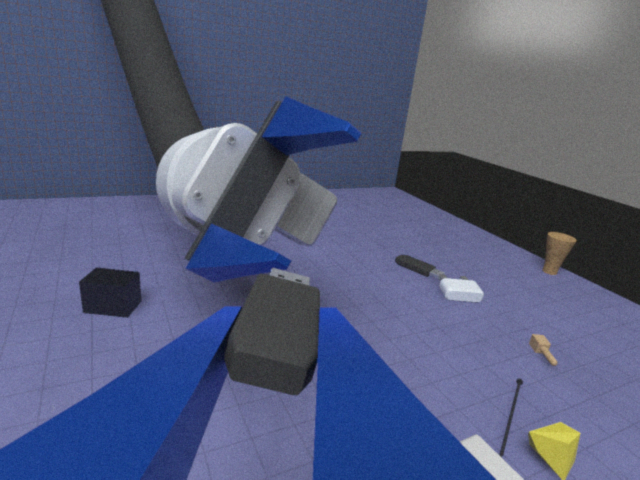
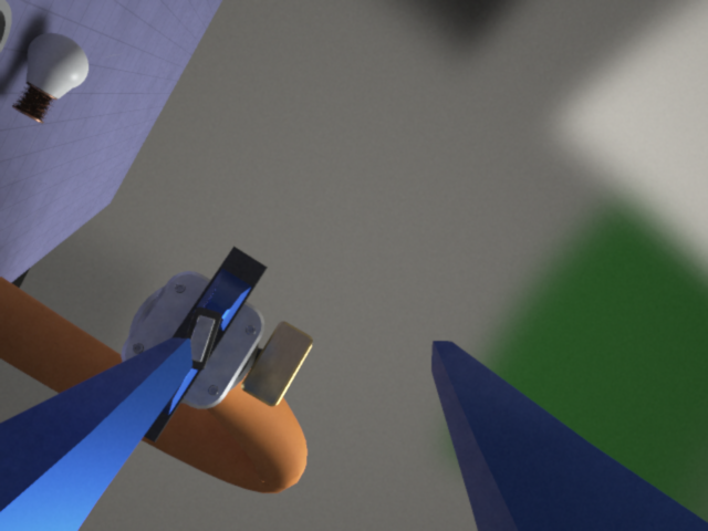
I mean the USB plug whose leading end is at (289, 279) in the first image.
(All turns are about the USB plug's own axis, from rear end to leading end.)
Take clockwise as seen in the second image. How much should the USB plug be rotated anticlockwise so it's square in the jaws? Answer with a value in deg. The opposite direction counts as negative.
-15
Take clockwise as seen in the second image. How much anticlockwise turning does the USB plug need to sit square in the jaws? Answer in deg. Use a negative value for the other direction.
-15
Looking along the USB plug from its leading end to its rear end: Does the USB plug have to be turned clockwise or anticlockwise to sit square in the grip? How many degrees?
15 degrees clockwise
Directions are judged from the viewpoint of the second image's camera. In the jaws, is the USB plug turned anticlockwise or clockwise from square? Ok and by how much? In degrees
15 degrees anticlockwise
